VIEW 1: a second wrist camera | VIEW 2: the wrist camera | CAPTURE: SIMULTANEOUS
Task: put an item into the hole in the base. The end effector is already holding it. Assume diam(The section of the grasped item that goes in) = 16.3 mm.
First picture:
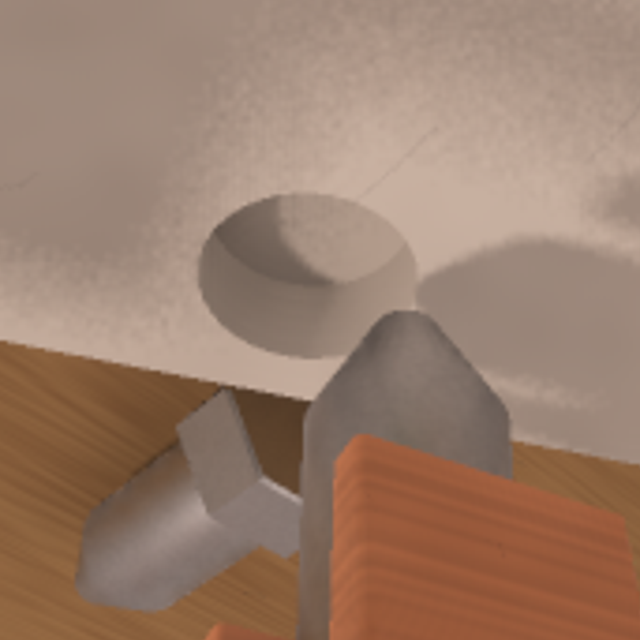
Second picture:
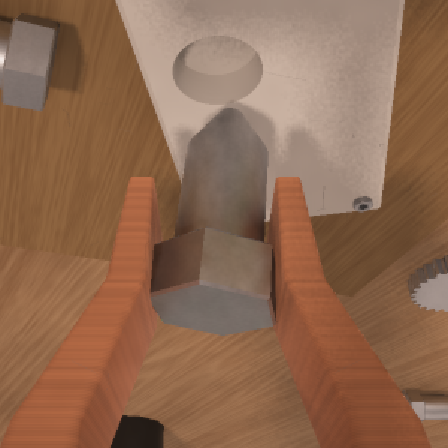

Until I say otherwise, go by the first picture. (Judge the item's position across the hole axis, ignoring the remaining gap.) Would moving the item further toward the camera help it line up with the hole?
Yes

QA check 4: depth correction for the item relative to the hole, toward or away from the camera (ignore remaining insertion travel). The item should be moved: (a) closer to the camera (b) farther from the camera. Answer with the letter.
a

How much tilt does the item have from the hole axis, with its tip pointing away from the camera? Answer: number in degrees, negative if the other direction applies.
-7

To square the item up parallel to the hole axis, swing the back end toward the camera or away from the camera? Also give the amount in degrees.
Toward, 7°
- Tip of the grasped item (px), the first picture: [405, 330]
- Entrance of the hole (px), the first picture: [308, 280]
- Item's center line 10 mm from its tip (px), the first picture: [406, 430]
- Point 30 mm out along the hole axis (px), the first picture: [296, 569]
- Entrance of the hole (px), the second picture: [217, 72]
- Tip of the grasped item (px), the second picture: [230, 116]
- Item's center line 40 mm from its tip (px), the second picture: [213, 296]
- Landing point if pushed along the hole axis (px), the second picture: [229, 99]
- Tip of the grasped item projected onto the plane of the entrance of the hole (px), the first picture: [404, 289]

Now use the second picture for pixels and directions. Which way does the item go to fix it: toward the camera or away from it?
Toward the camera, 7.9 mm.

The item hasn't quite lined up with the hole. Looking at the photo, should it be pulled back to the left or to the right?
It should be pulled back to the left.
